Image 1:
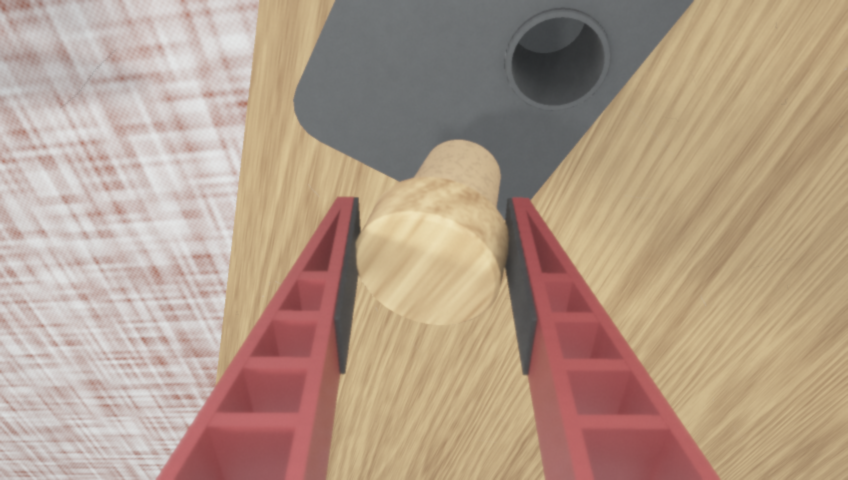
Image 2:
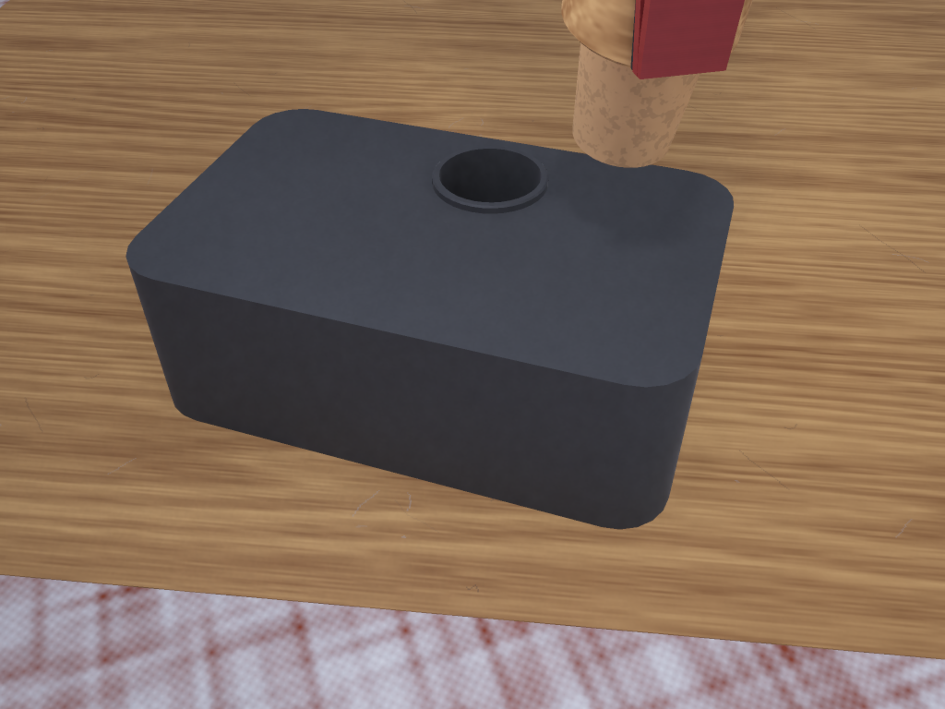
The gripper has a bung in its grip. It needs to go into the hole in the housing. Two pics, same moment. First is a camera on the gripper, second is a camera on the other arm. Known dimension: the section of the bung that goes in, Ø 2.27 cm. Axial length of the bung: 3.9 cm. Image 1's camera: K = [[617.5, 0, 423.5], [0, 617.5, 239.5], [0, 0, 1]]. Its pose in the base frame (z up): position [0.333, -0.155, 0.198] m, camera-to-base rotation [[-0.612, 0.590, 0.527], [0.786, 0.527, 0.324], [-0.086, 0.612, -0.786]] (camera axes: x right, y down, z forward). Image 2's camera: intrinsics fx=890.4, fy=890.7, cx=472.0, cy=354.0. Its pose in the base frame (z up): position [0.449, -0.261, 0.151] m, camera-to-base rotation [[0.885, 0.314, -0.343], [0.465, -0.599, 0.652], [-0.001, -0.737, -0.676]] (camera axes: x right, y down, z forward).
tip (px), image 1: (462, 173)
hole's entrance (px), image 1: (557, 63)
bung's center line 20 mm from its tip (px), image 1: (444, 221)
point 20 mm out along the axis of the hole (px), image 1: (564, 96)
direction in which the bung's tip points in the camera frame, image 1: [0.25, -0.63, 0.74]
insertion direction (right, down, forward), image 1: [0.09, -0.61, 0.79]
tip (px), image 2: (621, 135)
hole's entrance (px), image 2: (490, 174)
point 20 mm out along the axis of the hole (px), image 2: (491, 93)
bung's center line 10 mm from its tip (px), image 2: (631, 93)
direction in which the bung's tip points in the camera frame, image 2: [-0.07, 0.62, 0.78]
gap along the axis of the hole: 20.0 mm
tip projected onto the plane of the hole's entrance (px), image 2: (610, 219)
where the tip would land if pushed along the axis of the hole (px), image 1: (464, 135)
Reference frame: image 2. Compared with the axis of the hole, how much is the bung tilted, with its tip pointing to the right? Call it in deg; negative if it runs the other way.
-5
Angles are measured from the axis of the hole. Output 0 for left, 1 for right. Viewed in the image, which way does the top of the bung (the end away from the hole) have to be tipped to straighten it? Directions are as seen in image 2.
0
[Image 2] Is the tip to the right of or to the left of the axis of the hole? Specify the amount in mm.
27.3 mm right
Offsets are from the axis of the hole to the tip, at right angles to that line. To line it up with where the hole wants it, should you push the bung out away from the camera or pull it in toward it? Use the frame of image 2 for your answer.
Push out
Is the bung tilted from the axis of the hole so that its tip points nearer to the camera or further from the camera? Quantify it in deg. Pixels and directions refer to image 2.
8° further
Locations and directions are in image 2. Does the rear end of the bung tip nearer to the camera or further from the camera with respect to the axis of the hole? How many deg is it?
8° nearer
